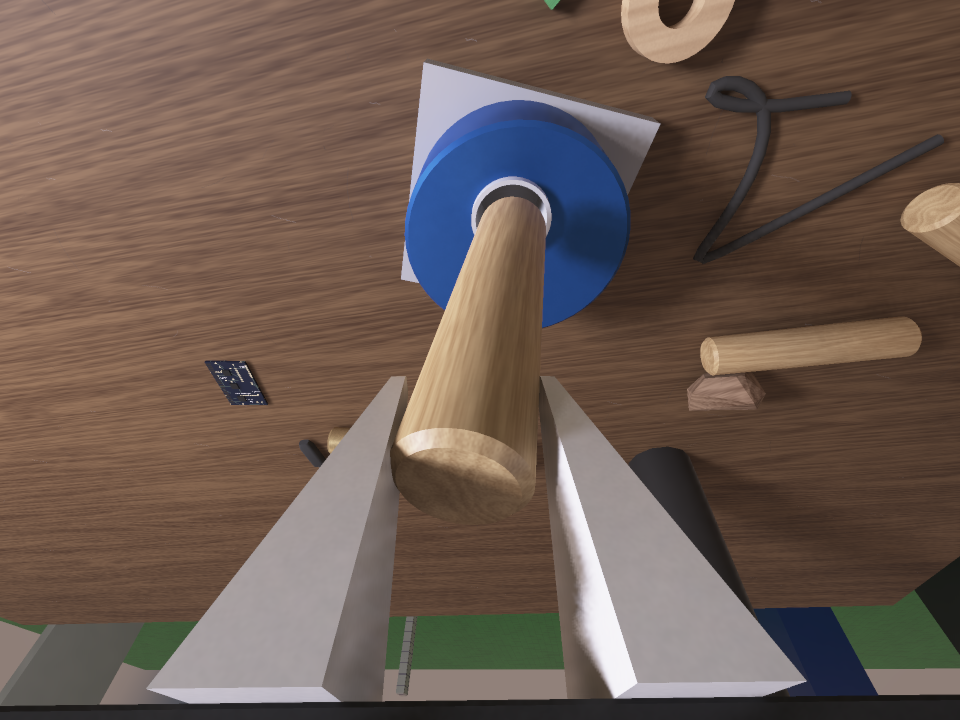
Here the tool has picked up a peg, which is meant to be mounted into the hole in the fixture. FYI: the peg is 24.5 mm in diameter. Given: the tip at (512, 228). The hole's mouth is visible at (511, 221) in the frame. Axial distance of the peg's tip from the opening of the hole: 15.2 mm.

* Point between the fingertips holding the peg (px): (473, 383)
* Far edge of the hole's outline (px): (513, 253)
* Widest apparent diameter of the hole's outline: 72 px
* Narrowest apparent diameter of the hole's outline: 68 px
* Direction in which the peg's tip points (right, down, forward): [0.15, -0.62, 0.77]
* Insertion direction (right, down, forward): [0.04, -0.67, 0.74]
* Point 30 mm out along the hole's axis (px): (513, 256)
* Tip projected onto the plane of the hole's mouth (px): (511, 212)

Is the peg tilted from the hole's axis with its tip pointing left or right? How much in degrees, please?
6° right

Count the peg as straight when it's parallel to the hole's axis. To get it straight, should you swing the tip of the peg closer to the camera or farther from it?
closer

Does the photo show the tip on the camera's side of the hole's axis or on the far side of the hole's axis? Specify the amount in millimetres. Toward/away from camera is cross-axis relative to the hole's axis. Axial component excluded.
3.5 mm to the camera's side

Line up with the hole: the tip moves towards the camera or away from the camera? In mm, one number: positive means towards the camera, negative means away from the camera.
-3.5

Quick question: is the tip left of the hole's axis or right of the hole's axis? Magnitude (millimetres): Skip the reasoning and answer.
0.4 mm right
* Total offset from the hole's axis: 3.6 mm
